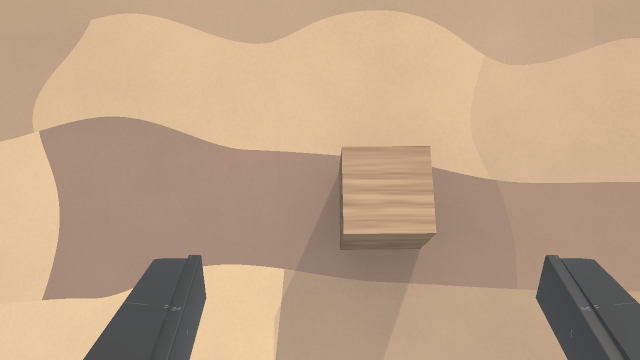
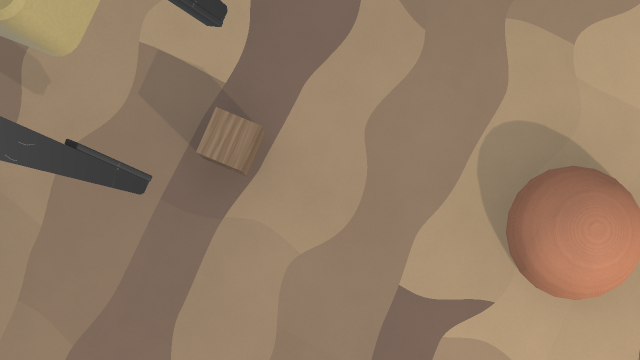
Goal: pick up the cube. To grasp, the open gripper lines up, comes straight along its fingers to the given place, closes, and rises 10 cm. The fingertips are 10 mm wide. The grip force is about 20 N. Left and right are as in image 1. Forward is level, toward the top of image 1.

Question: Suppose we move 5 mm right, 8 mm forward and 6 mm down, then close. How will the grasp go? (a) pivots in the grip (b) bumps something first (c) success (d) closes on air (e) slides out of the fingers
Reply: d

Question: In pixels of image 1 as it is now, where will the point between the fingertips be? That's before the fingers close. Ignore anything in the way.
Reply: (392, 241)

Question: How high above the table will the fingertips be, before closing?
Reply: 28 mm

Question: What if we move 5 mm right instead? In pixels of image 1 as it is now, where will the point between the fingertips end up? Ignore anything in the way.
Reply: (401, 276)

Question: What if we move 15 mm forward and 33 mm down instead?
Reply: (358, 230)
